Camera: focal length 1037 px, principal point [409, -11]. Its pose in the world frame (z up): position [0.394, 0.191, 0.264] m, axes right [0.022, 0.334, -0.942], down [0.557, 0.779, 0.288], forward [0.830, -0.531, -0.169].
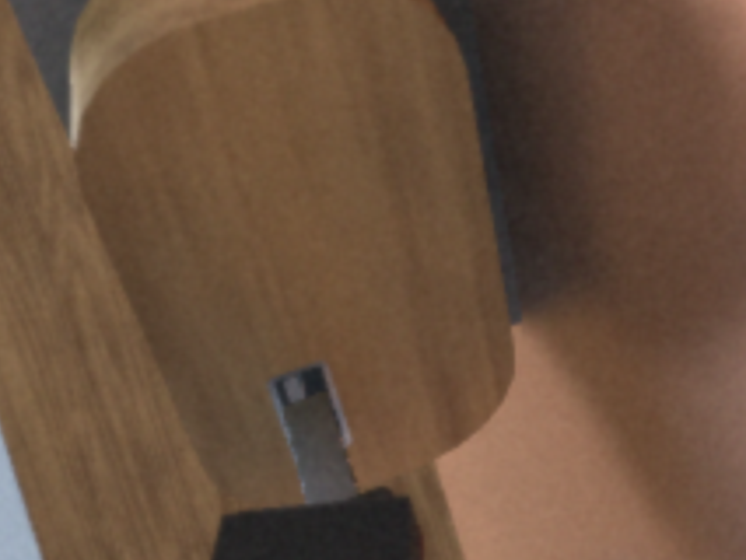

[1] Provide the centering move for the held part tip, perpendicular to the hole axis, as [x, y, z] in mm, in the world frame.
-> [-0.1, 0.0, 0.0]

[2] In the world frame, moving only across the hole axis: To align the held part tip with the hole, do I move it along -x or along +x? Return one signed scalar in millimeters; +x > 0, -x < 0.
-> -0.1

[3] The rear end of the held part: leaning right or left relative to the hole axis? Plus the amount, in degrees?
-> right, 1°

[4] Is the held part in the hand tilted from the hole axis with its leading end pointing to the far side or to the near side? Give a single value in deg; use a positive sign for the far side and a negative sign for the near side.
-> -4

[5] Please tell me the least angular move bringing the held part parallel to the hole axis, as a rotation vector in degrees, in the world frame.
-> [1, 0, 4]

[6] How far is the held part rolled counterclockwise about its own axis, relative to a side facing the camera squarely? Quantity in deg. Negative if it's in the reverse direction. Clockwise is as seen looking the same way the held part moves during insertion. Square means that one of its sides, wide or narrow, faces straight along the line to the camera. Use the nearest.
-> 2
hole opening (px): [311, 413]
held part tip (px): [315, 432]
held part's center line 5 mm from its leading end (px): [329, 478]
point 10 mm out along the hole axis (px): [334, 501]
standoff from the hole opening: 2.2 mm
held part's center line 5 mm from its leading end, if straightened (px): [327, 476]
